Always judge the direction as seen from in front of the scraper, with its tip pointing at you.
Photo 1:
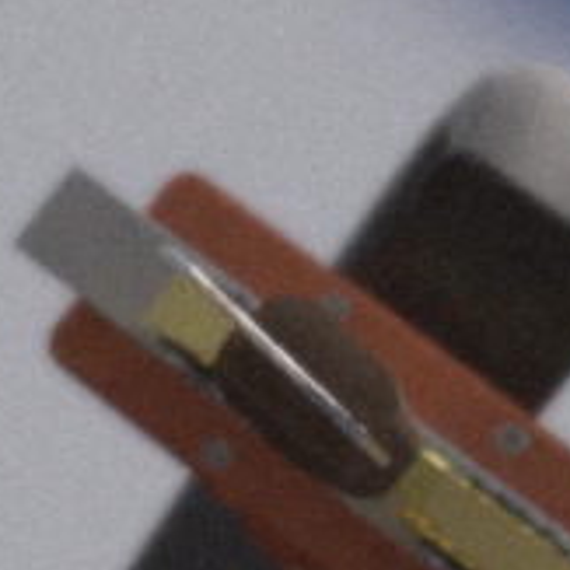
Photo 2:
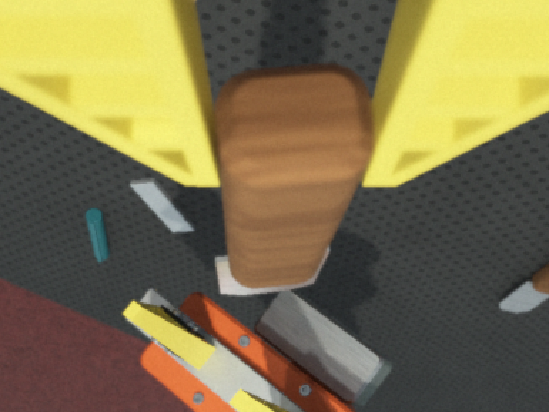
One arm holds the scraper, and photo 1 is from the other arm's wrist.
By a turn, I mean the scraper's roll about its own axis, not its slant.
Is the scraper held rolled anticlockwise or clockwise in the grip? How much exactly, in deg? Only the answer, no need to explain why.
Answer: clockwise, 7 degrees
